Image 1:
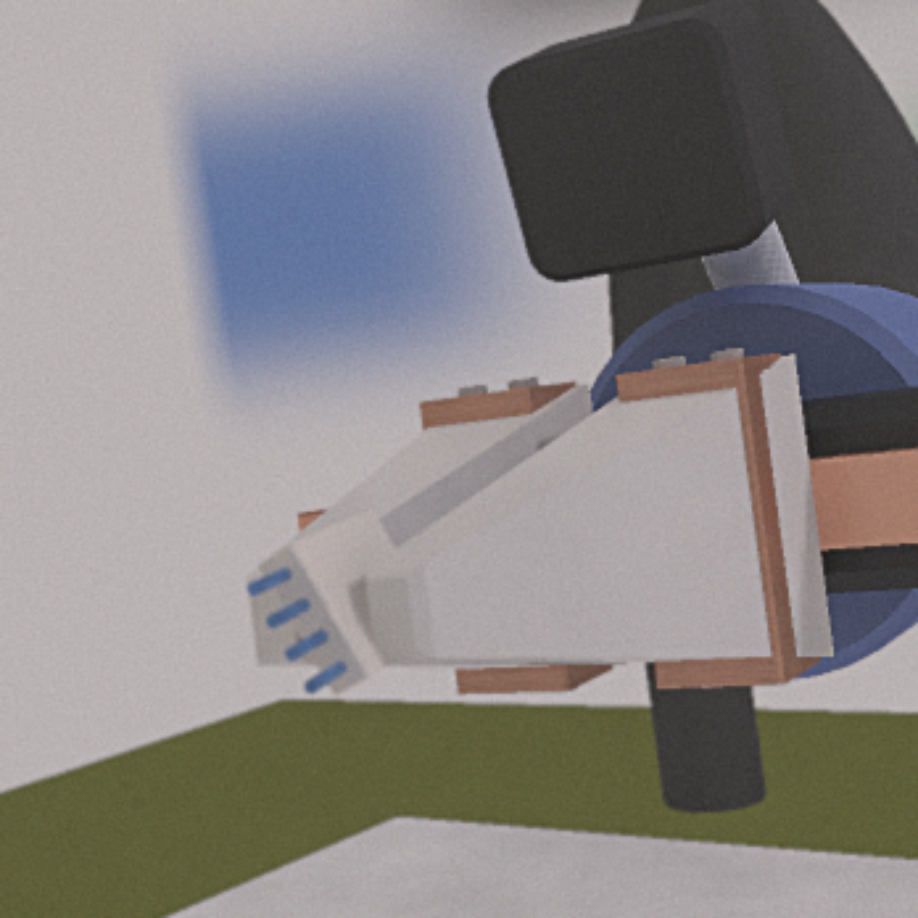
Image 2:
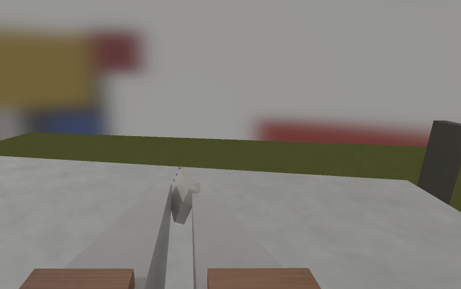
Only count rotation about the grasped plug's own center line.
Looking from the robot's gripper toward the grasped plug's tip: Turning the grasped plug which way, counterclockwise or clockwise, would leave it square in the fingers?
Counterclockwise
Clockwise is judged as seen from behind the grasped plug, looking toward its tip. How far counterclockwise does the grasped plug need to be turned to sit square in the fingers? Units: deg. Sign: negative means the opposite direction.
23.2
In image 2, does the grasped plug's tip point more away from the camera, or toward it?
Away
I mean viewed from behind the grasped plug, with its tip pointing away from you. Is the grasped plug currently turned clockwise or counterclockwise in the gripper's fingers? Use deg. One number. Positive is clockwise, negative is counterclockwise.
23.2
